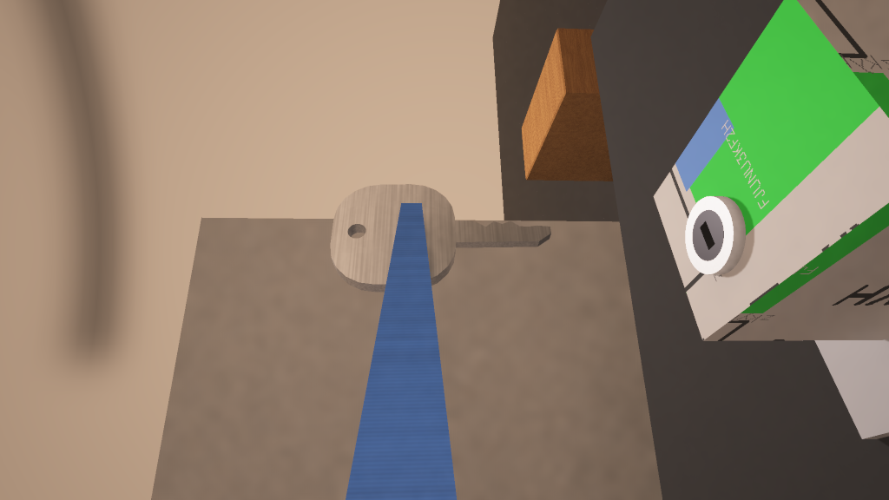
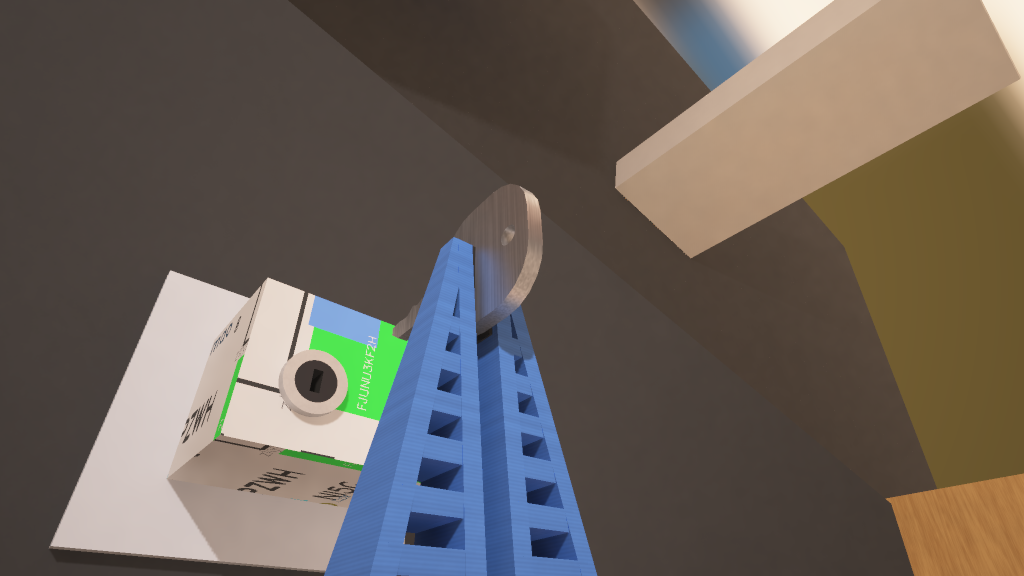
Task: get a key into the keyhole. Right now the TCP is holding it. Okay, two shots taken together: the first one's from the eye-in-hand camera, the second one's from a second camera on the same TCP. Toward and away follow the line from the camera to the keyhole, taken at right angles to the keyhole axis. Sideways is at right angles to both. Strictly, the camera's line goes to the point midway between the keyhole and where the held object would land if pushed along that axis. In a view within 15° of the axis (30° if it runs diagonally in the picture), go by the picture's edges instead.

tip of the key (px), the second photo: [396, 333]
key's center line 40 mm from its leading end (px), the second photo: [504, 247]

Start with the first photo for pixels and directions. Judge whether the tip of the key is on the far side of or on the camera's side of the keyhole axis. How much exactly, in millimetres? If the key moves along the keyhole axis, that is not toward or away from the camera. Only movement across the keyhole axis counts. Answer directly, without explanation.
camera's side, 2 mm

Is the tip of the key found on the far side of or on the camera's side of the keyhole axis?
camera's side
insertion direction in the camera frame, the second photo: [-0.66, 0.43, 0.62]
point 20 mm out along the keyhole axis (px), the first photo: [624, 234]
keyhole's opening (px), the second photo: [316, 381]
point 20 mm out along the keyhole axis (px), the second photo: [351, 354]
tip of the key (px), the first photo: [549, 232]

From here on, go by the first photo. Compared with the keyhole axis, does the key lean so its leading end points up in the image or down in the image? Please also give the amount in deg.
up, 1.2 deg

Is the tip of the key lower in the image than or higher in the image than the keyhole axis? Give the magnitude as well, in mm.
0 mm
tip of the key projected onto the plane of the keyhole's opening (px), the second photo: [323, 386]

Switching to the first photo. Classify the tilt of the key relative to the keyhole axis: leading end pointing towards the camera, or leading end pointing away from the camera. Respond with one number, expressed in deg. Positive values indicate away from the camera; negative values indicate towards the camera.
-1.8
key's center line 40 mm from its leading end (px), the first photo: [371, 235]
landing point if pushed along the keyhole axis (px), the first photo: [713, 234]
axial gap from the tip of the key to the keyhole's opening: 38 mm
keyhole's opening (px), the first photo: [707, 235]
